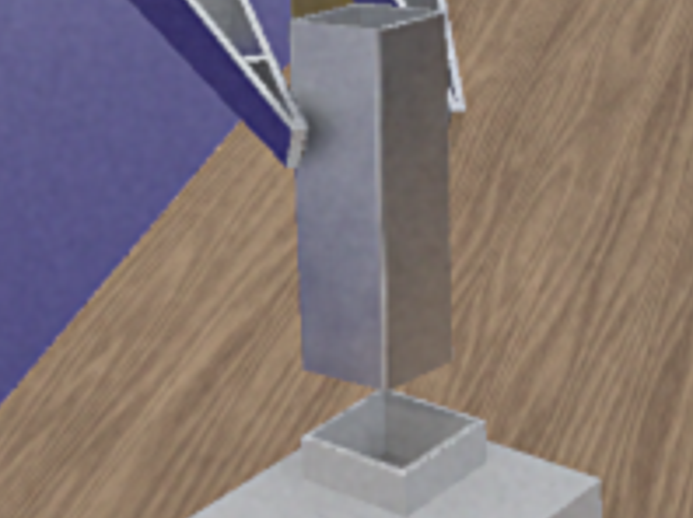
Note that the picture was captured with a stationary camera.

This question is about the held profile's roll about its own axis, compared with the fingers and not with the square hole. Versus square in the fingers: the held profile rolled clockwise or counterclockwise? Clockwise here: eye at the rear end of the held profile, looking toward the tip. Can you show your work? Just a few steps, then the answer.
Across its tip, its midline runs from [333, 354] to [422, 375]
Square in the fingers, that would run from [356, 348] to [398, 381]
So it's rolled about 30° counterclockwise
Answer: counterclockwise
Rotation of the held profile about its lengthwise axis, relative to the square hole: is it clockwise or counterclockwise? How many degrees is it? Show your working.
Across its tip, its midline runs from [333, 354] to [422, 375]
Matched to the square hole, that would run from [334, 353] to [421, 375]
So it's rolled about 1° counterclockwise
Answer: 1° counterclockwise
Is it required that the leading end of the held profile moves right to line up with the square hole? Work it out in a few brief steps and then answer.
Tip at [377, 364], square hole at [392, 428]
Gap along the axis ≈ 18.3 mm
Pushed straight in, it lands at [381, 424]
Its miss has a component of 11.5 px left
Scale that way ≈ 3.7 px/mm
Offset = 11.5 / 3.7 = 3.1 mm
Answer: yes
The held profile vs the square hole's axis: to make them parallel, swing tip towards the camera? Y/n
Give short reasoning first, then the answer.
If it were straight, the held profile would be seen about 63° from end-on
It's seen about 70° from end-on
Its rear end leans 70 - 63 = 7° away from the camera, so its tip points towards the camera
Answer: no
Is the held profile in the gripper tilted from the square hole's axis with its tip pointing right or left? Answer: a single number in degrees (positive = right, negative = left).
-2
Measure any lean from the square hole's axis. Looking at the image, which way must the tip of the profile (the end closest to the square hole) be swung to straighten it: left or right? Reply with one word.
right
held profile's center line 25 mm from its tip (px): [374, 275]
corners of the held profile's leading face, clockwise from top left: [298, 369], [367, 339], [455, 359], [387, 391]
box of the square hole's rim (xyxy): [310, 390, 475, 469]
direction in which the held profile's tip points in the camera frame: [0.06, 0.96, 0.28]
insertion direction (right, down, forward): [0.10, 0.91, 0.40]
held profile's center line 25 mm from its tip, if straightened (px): [372, 280]
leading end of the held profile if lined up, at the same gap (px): [389, 368]
